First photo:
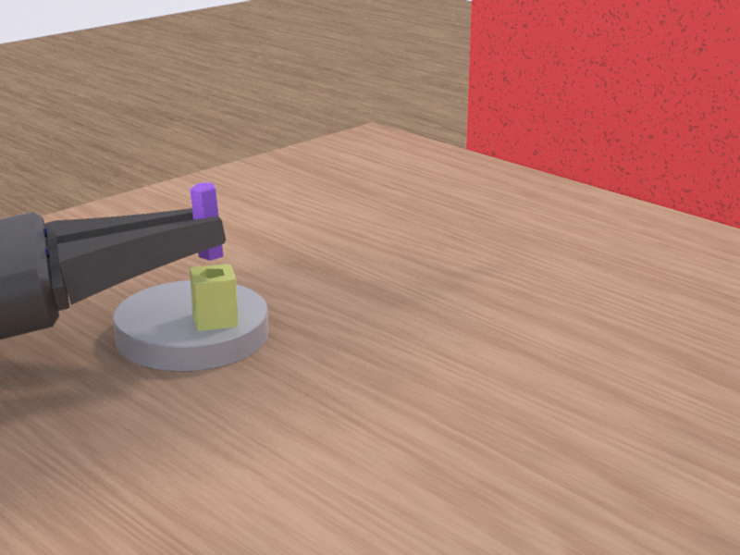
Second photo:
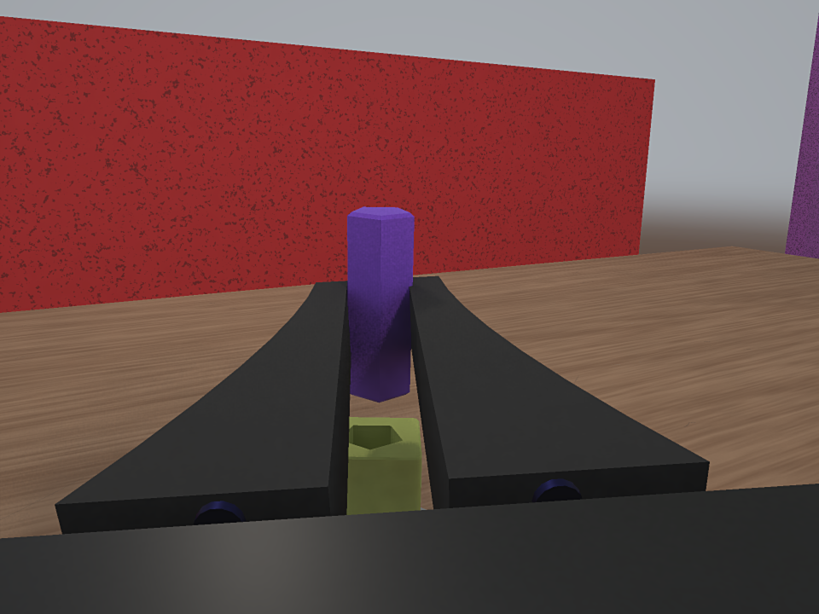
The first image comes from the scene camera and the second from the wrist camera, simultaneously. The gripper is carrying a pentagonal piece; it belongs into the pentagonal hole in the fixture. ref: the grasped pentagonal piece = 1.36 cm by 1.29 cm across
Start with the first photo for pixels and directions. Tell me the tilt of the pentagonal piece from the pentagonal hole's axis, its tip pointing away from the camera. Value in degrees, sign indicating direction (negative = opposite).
0

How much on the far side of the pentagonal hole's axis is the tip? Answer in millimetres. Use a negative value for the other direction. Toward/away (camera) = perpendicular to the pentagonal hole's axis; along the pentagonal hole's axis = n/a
-1.5

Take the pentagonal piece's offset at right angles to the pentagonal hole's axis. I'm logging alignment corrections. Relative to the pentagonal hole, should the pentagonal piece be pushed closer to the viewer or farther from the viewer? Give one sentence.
It should be pushed farther from the viewer.

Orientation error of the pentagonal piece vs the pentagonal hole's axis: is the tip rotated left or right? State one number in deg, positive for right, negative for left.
3
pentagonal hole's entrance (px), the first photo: [212, 273]
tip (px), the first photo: [211, 256]
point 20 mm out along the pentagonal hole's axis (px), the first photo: [210, 238]
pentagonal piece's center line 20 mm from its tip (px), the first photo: [207, 221]
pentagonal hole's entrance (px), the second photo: [371, 435]
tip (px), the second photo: [378, 391]
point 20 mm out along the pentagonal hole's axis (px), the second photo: [372, 350]
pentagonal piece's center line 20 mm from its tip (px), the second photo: [379, 304]
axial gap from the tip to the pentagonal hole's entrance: 10.6 mm
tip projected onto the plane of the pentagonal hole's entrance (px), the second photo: [378, 436]
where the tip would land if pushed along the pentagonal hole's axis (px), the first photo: [212, 274]

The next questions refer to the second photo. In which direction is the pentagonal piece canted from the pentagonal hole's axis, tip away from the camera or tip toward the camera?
away

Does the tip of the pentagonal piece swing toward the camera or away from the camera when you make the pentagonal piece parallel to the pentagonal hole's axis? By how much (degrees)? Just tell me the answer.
toward, 3°
